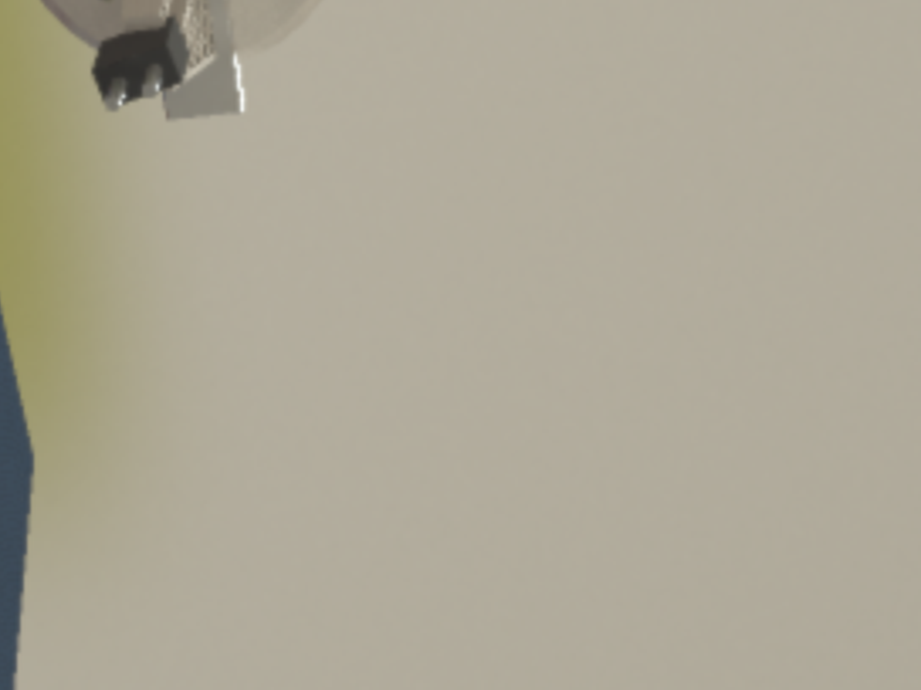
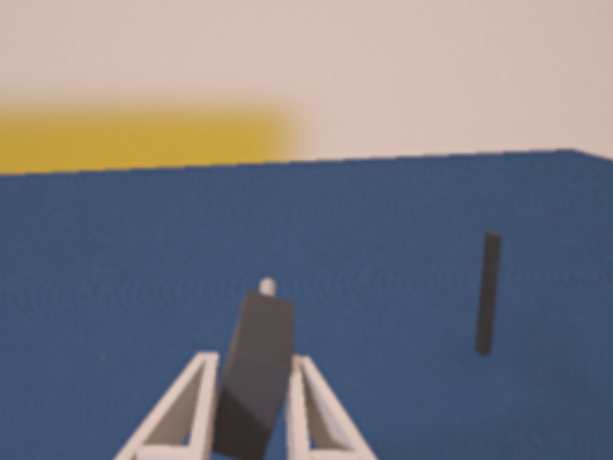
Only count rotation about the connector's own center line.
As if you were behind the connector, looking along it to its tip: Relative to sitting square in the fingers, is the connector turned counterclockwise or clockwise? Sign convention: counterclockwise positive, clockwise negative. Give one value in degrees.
-13.7

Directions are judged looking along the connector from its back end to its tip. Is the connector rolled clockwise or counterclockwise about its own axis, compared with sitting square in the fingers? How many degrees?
clockwise, 13.7°

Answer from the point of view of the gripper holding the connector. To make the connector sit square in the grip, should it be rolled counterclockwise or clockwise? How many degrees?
counterclockwise, 13.7°
